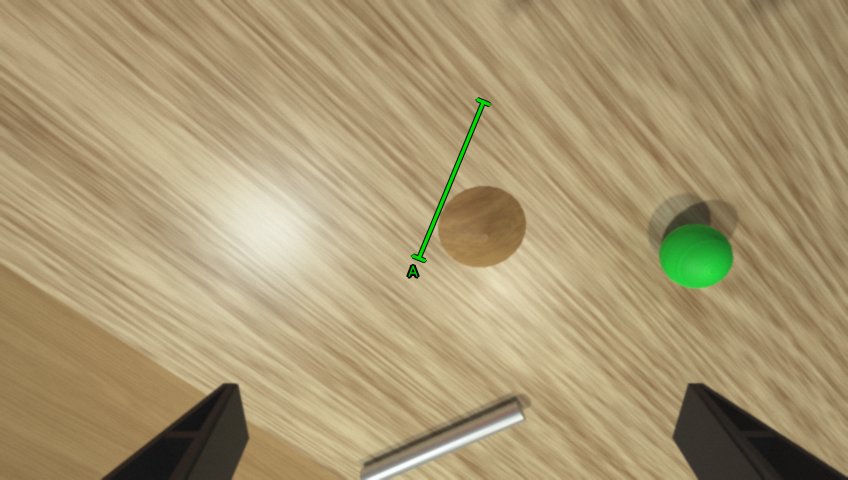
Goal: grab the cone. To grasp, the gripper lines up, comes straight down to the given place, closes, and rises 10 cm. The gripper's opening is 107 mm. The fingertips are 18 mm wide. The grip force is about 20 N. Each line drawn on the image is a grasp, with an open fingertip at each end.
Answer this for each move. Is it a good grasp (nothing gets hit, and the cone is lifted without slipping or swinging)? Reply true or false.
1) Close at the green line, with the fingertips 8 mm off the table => false
